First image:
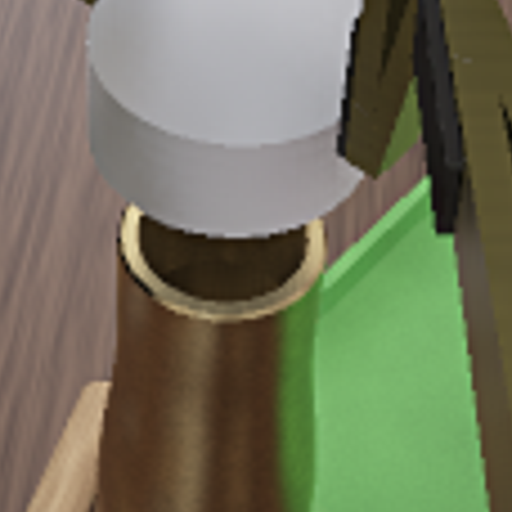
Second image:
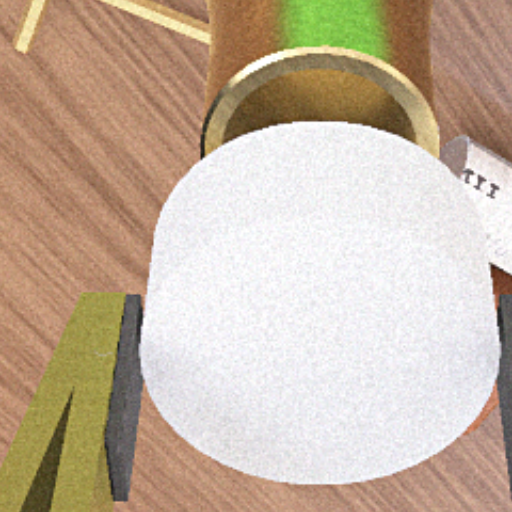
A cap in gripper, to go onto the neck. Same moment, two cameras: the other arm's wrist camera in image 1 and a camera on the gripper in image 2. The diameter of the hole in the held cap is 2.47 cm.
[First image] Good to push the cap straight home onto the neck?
Yes. It's lined up and straight, so push it straight on.
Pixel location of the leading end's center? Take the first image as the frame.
[229, 131]
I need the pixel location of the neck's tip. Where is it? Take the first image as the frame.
[222, 234]
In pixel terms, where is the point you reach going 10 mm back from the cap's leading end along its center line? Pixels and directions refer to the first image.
[234, 61]
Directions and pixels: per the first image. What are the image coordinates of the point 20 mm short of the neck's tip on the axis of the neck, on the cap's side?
[231, 106]
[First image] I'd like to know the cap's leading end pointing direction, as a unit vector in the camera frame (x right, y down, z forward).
[-0.04, 0.71, 0.70]
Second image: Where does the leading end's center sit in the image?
[320, 261]
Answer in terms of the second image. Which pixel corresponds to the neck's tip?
[319, 155]
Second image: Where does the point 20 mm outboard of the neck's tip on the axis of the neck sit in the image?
[319, 286]
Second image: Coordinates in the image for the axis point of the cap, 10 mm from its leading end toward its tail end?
[320, 335]
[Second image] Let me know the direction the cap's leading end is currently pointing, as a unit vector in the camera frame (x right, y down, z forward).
[0.00, -0.68, 0.73]
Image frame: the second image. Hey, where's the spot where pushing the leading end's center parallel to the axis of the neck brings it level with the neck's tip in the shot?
[320, 155]
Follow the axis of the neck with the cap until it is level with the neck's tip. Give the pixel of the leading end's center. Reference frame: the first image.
[222, 235]
